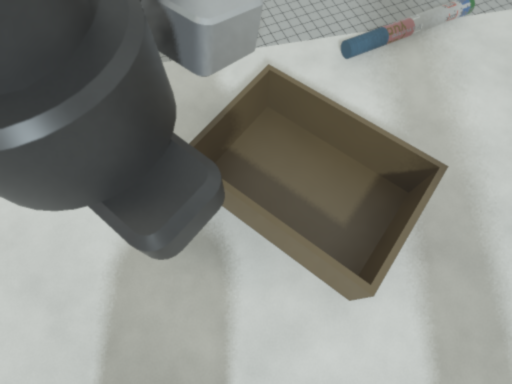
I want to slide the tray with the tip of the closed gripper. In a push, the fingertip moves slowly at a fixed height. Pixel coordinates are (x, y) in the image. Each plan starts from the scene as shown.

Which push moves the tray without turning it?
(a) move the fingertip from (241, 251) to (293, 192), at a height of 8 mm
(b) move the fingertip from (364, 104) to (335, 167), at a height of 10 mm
(a)

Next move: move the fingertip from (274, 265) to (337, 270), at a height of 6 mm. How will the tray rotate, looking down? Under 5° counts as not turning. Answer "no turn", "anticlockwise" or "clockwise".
anticlockwise

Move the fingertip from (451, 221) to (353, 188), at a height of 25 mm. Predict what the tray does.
It slides along with almost no turn.

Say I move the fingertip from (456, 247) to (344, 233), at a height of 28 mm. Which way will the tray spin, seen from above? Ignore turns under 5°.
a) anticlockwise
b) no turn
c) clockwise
c

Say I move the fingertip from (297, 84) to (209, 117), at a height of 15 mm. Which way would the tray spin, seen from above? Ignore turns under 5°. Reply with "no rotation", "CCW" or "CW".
CCW

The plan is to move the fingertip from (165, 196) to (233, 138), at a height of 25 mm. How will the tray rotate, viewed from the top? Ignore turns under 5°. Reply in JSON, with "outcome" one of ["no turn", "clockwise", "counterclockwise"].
{"outcome": "clockwise"}

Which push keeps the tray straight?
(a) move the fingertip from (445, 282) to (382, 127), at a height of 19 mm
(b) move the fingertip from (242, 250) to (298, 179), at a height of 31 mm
(b)

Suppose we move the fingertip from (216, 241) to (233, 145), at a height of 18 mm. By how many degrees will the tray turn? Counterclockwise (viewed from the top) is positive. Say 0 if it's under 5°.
-31

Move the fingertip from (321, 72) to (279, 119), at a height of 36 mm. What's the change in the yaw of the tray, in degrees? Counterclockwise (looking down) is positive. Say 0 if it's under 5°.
21

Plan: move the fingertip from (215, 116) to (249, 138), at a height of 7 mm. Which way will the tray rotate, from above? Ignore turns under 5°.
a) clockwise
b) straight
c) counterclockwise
b

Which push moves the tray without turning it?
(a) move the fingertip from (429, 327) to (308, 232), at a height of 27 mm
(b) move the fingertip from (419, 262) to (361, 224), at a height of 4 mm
(b)

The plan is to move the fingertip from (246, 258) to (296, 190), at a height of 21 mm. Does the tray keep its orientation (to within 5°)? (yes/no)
yes

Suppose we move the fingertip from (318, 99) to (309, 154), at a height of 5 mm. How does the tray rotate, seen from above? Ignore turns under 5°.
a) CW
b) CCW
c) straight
c
